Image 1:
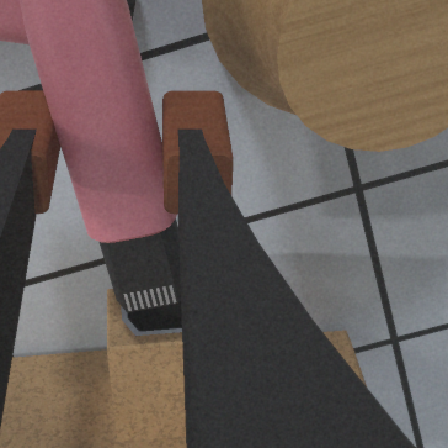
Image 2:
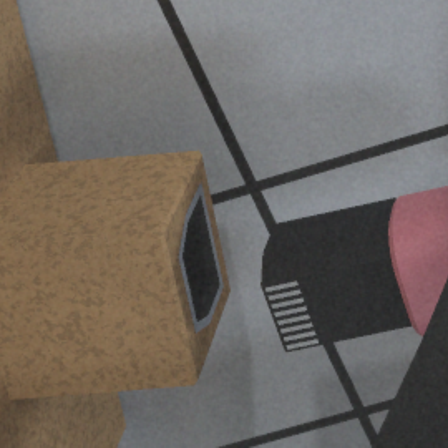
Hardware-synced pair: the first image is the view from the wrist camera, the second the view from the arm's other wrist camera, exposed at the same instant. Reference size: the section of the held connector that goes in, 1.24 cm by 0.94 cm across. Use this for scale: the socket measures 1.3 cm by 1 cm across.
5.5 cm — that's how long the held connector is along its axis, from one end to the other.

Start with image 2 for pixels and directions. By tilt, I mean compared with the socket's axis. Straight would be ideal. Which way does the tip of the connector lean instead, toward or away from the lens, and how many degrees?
Away from the lens, 5.0°
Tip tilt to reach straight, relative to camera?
5.0° toward the camera.
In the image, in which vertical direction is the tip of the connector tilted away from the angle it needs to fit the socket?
Down
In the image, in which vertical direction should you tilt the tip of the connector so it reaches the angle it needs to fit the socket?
Up
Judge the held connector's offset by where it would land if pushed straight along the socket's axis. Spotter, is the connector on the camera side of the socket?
Yes
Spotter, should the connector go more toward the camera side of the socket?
No
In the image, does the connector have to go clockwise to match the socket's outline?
No.
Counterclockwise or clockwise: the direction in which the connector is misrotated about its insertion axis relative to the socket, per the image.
clockwise
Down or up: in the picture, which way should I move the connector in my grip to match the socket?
up
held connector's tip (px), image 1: (153, 291)
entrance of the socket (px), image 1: (163, 312)
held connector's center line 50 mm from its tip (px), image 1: (75, 12)
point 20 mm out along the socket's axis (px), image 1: (155, 218)
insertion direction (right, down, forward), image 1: [0.07, 0.88, 0.46]
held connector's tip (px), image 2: (280, 294)
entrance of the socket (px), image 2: (200, 264)
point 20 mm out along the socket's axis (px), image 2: (368, 250)
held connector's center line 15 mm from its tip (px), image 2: (411, 266)
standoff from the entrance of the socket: 12 mm
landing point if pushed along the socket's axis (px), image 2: (177, 302)
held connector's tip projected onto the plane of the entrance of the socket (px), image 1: (157, 346)
